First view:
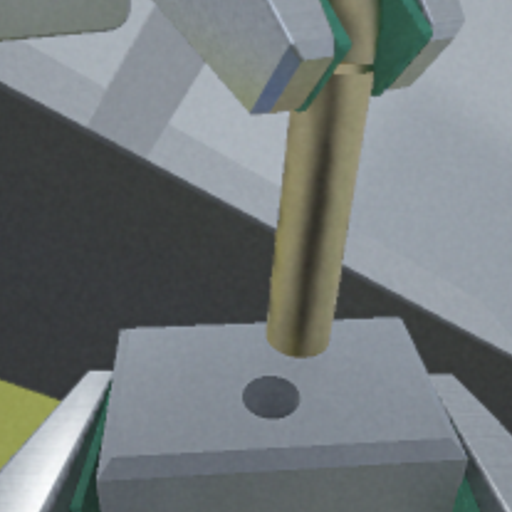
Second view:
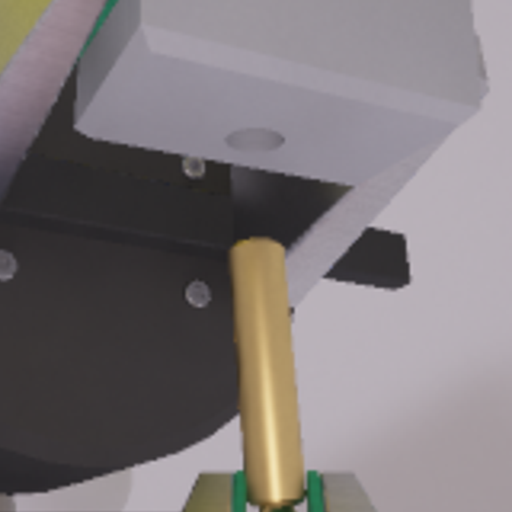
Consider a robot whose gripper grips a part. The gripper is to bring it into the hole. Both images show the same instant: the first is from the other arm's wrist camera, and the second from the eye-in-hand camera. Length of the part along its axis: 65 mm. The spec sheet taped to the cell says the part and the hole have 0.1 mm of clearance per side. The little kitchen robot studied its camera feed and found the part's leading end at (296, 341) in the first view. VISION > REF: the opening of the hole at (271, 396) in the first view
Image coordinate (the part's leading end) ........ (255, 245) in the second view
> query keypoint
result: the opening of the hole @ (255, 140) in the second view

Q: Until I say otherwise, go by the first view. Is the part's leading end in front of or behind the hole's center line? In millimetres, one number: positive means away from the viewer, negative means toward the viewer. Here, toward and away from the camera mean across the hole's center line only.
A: -3
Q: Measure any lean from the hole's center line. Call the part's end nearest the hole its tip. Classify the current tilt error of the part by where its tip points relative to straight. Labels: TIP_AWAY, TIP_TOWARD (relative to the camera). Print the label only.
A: TIP_TOWARD
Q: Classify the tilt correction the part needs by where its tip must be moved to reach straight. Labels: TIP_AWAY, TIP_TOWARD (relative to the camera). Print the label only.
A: TIP_AWAY
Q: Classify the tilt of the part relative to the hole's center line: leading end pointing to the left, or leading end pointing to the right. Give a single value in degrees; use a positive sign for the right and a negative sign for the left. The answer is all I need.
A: -3
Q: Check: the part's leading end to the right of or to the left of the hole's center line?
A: Right
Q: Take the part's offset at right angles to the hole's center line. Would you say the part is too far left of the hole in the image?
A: No
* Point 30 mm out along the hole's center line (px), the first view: (280, 162)
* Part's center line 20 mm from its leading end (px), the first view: (321, 161)
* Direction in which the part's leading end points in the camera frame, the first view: [-0.07, 0.89, 0.44]
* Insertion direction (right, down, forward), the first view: [-0.01, 0.88, 0.48]
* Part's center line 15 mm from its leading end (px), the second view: (265, 372)
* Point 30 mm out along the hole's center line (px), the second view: (256, 401)
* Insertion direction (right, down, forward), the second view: [0.00, -0.96, 0.28]
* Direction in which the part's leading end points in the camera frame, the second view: [-0.07, -0.96, 0.28]
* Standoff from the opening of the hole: 11 mm
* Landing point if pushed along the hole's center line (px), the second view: (254, 155)
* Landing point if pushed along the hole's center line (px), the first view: (291, 420)
